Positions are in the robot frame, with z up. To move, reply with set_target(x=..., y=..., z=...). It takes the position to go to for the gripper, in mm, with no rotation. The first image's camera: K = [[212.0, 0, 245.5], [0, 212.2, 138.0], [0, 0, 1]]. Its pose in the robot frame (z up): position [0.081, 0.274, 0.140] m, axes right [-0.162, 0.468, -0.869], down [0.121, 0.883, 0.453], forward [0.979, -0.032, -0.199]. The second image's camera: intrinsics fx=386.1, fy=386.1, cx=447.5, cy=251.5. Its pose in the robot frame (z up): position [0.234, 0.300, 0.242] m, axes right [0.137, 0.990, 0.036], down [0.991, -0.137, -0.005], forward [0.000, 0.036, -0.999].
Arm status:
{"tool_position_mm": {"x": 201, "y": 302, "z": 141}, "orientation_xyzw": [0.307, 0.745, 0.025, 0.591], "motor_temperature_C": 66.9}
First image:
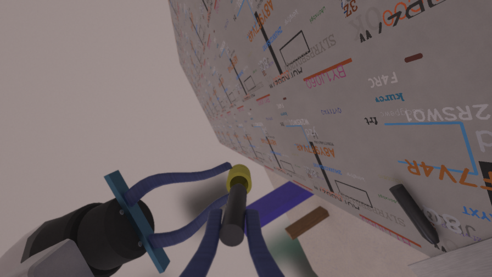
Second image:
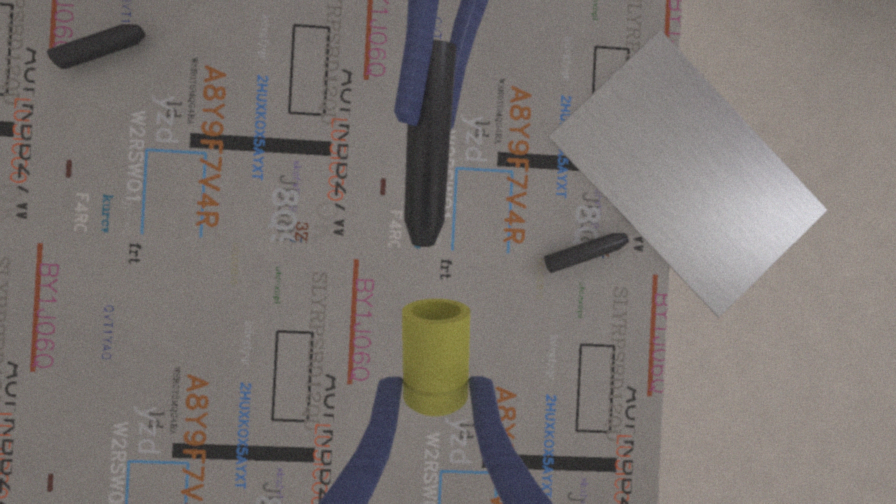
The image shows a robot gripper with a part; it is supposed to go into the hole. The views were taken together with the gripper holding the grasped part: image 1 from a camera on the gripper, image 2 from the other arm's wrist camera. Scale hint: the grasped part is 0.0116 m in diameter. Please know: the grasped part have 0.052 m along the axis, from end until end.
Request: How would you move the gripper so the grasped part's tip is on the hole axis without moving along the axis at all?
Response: set_target(x=202, y=306, z=143)
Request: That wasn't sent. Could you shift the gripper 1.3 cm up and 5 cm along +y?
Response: set_target(x=201, y=352, z=154)
